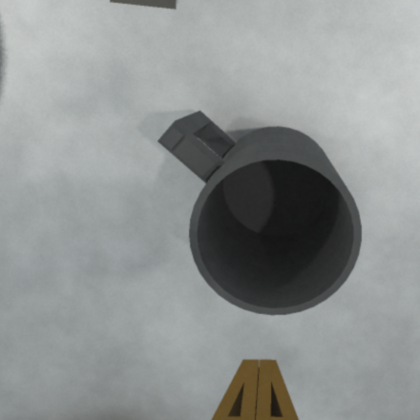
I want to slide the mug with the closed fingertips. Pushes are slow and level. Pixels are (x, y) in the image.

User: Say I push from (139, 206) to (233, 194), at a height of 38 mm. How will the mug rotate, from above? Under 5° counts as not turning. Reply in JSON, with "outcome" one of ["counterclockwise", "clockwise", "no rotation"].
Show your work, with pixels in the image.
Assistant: In the image, it goes mostly right.
The center of mass is at (267, 194).
The push's line passes through the center of mass.
Pushing right, through the center of mass, slides it with almost no turn.
Answer: {"outcome": "no rotation"}
